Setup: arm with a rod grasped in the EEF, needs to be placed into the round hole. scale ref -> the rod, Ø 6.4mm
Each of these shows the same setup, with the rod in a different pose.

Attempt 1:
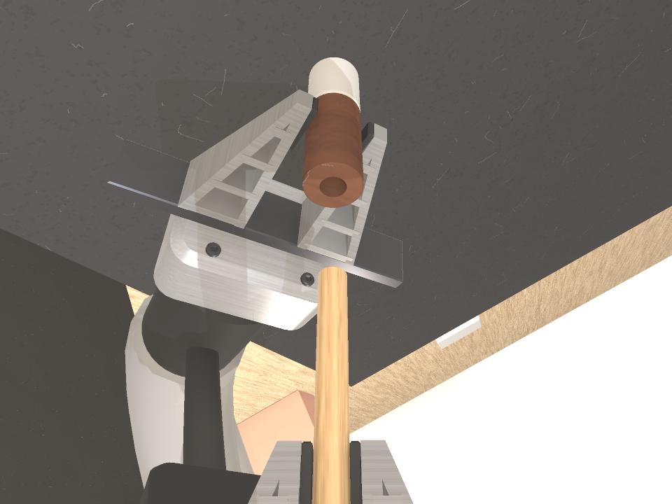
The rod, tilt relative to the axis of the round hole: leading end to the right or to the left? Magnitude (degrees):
0 deg
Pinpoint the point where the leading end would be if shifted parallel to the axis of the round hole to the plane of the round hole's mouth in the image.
[333, 187]
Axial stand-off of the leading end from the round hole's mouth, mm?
28.2 mm

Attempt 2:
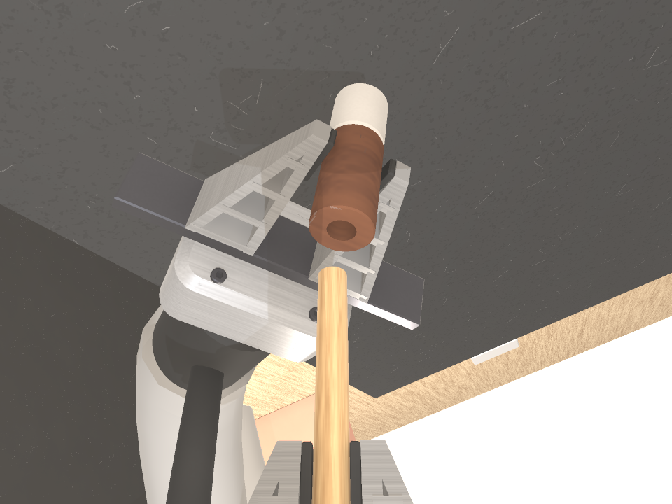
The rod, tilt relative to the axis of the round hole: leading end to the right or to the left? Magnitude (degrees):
7 deg left
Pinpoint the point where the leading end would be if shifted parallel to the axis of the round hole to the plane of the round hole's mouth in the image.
[338, 235]
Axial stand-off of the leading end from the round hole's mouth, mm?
11.5 mm

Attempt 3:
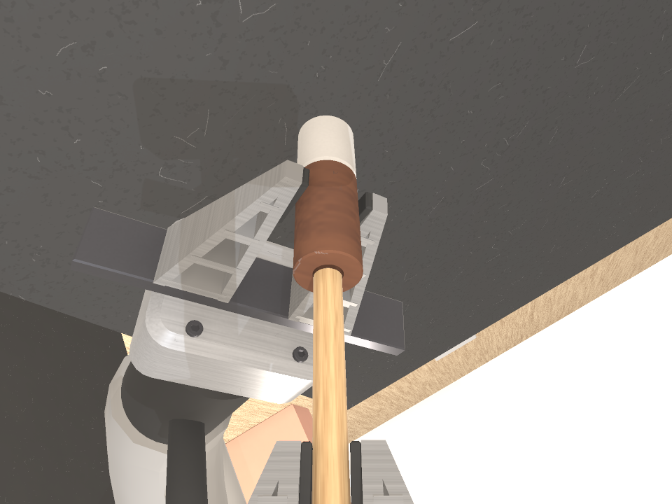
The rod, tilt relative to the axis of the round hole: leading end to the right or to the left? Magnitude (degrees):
0 deg
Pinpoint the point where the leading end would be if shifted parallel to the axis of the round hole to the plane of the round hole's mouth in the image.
[327, 274]
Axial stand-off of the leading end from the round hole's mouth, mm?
0.2 mm

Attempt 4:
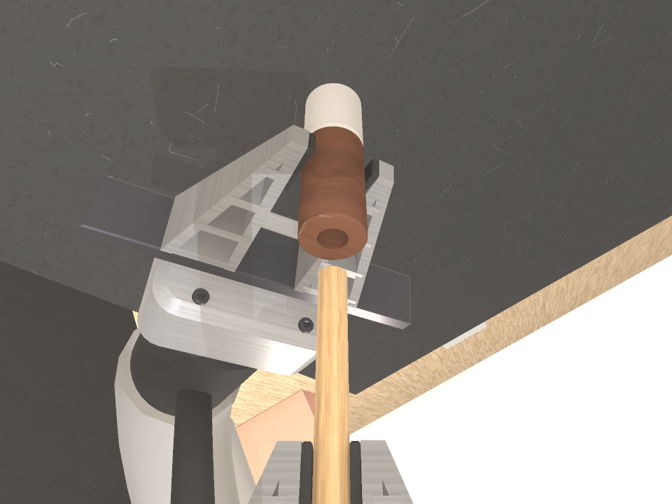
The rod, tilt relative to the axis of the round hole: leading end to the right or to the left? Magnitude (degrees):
0 deg
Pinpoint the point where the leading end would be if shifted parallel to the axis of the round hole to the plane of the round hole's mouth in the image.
[332, 251]
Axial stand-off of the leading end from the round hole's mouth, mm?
6.2 mm
